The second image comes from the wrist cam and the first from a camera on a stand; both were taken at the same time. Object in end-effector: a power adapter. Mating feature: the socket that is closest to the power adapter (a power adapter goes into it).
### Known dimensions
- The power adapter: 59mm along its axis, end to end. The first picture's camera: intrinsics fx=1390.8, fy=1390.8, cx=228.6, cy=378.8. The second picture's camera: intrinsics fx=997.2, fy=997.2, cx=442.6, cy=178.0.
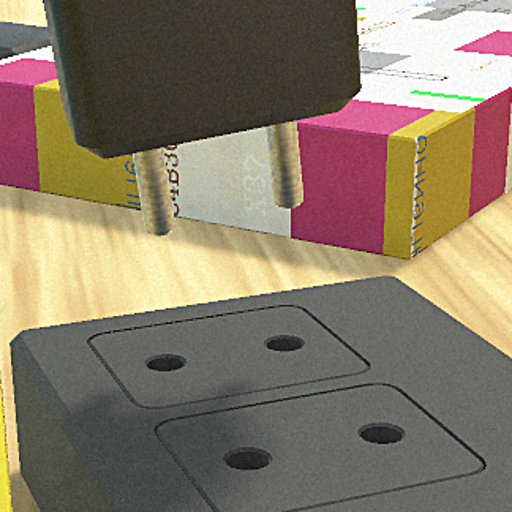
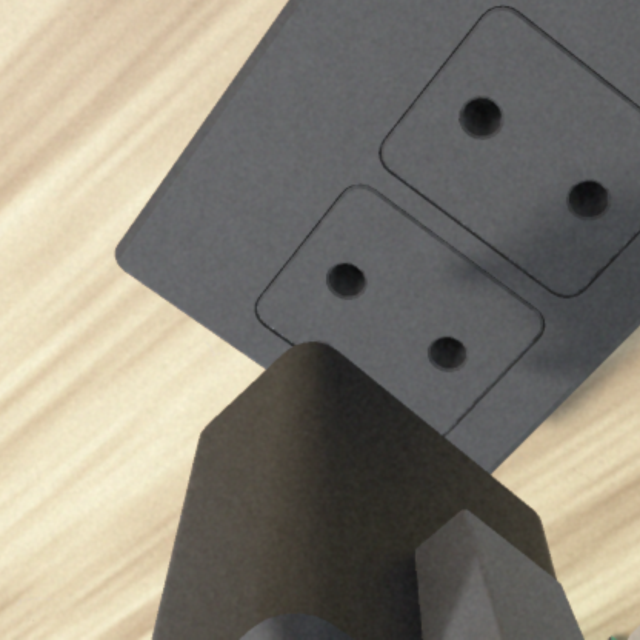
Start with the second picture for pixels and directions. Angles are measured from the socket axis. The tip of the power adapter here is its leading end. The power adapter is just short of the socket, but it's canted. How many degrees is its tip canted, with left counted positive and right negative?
+10.7°
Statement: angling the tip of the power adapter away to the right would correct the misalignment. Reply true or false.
true
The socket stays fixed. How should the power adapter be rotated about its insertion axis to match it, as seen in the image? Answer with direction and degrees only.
counterclockwise 8.5 degrees
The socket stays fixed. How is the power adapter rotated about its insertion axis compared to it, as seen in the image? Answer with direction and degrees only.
clockwise 8.5 degrees
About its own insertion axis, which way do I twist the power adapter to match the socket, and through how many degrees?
Counterclockwise, through 8.5 degrees.
